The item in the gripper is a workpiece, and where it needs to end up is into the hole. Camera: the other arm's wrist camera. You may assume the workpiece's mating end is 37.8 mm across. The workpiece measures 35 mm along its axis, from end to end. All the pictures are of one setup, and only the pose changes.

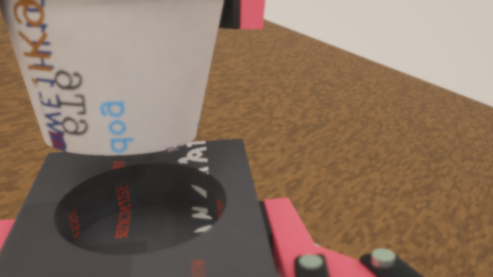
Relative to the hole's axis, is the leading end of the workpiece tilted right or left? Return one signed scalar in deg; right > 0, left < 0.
-5

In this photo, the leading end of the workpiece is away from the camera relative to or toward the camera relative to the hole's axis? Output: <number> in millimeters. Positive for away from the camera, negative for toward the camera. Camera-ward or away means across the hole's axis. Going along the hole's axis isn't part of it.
+11.8
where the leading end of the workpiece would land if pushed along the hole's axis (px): (129, 181)
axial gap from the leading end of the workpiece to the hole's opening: 13.7 mm

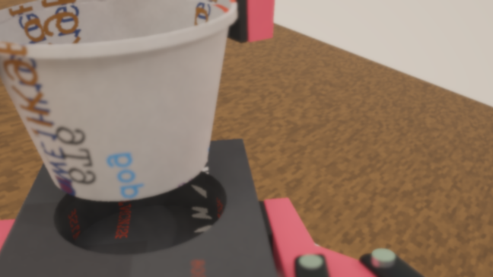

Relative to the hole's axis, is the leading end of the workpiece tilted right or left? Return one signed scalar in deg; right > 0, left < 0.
0

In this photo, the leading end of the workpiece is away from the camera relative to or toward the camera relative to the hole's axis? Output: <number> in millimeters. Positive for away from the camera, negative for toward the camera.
+3.7
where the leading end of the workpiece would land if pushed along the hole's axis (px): (136, 196)
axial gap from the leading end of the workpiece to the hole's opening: 10.1 mm

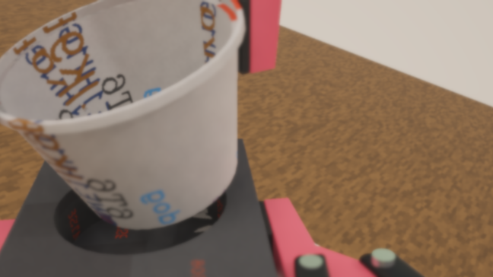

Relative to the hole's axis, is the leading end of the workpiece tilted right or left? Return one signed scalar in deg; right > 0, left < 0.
+12

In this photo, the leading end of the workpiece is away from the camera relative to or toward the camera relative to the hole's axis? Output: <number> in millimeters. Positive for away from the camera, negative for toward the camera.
+2.2
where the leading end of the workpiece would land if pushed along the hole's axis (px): (165, 194)
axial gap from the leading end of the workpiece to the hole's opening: 6.3 mm

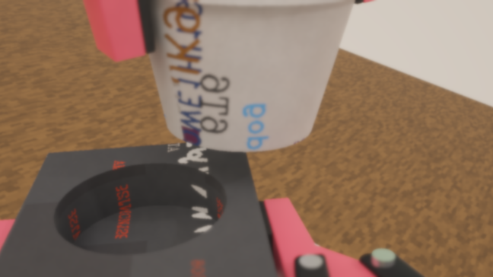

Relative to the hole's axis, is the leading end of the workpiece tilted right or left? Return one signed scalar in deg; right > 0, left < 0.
-4

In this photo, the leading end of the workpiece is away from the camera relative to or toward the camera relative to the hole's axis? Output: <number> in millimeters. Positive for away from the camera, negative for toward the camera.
+14.2
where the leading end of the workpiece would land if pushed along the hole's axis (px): (240, 167)
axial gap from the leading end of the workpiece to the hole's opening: 13.3 mm

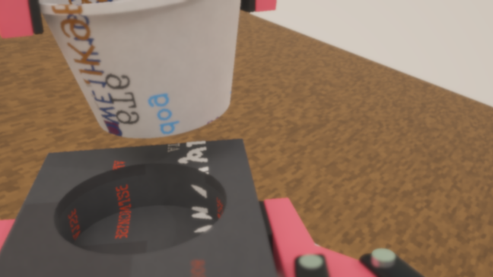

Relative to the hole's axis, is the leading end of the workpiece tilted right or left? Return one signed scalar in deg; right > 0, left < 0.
+4

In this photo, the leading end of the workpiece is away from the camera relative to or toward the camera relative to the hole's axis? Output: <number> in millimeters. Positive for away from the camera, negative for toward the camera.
+28.8
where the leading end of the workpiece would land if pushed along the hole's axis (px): (168, 149)
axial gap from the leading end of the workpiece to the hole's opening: 13.2 mm

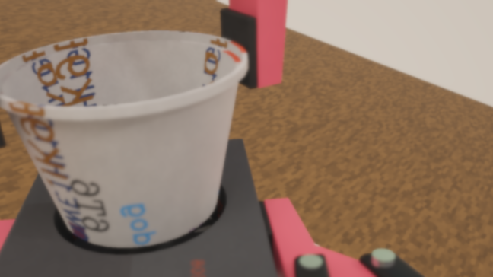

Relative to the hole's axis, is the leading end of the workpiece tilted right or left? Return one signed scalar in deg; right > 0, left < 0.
0

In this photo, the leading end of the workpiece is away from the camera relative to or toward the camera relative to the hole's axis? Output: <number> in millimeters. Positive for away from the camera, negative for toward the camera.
0.0
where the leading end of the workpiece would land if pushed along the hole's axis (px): (141, 202)
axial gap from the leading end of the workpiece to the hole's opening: 0.2 mm

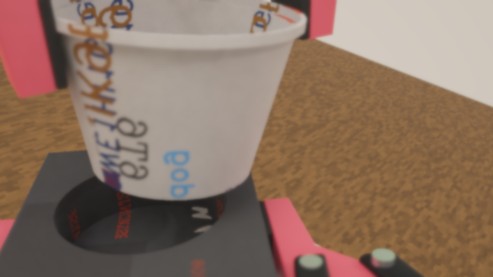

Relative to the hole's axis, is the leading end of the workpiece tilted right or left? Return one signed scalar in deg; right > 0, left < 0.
-7
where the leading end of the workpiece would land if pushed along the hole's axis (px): (176, 198)
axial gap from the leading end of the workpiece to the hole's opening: 10.4 mm

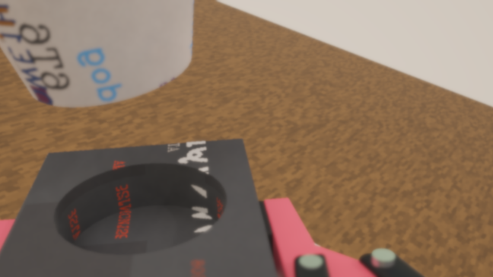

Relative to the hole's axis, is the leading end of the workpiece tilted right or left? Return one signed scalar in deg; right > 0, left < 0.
+6

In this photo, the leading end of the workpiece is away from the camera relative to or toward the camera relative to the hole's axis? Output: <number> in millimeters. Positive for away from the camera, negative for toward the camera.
+8.5
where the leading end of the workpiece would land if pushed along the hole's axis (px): (130, 187)
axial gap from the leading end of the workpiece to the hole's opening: 32.0 mm
